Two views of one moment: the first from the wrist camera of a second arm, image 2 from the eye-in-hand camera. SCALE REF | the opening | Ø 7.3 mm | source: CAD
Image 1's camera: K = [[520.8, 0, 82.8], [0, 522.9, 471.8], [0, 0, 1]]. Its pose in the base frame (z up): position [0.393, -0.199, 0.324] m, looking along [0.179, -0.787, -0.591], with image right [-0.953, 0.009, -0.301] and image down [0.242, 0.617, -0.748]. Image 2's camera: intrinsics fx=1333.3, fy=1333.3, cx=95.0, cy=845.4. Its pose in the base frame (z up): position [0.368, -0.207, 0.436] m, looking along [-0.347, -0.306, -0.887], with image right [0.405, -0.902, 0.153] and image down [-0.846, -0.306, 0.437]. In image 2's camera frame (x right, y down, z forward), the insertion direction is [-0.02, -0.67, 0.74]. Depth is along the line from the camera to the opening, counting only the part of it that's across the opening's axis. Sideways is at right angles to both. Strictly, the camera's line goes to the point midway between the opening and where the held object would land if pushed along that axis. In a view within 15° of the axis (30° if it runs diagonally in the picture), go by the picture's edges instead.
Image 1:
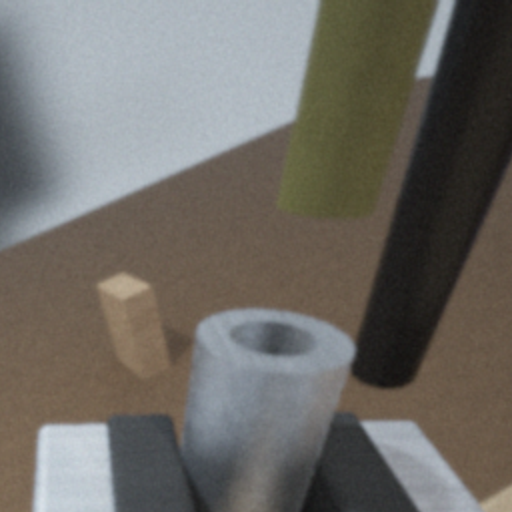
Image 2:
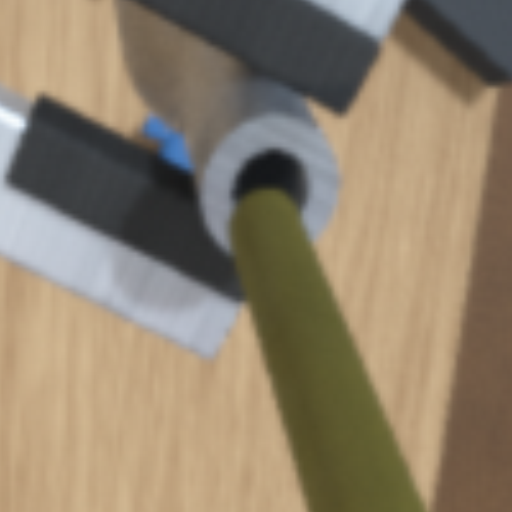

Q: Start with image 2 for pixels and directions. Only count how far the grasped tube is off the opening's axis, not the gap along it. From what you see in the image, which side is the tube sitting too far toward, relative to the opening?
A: The left
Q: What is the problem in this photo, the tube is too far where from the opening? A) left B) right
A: A
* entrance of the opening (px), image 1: (273, 337)
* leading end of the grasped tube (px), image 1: (324, 208)
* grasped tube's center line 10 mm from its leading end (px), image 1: (372, 20)
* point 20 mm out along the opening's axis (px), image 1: (346, 29)
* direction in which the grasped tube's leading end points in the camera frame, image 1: [0.00, 0.79, 0.62]
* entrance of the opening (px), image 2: (270, 191)
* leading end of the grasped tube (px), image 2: (264, 228)
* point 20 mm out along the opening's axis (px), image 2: (299, 266)
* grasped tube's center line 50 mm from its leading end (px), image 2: (362, 503)
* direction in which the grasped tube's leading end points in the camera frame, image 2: [-0.02, -0.67, 0.74]
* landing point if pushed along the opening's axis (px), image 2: (251, 192)
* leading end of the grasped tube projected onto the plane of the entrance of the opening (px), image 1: (288, 345)
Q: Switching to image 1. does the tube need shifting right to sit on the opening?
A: no
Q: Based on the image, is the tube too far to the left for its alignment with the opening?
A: No
